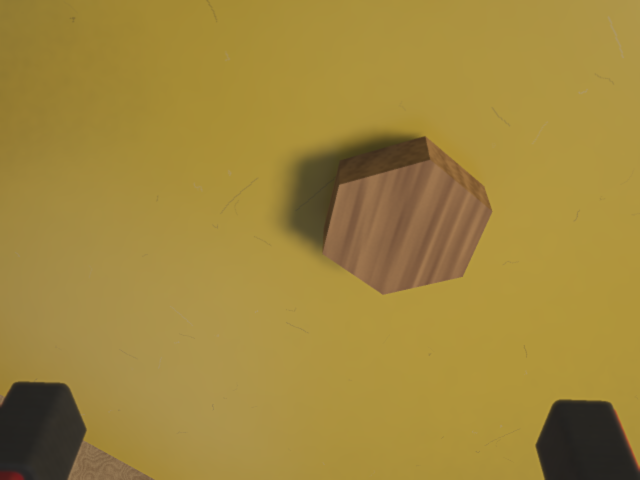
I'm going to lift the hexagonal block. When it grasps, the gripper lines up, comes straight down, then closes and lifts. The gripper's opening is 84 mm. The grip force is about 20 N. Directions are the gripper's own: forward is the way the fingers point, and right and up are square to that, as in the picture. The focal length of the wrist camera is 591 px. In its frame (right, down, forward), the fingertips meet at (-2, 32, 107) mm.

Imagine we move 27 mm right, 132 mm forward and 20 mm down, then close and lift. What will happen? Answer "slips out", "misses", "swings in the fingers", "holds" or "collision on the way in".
slips out

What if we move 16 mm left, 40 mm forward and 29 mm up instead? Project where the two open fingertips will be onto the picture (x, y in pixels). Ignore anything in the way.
(36, 154) and (446, 163)

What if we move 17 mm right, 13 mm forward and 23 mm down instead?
(198, 421) and (578, 434)
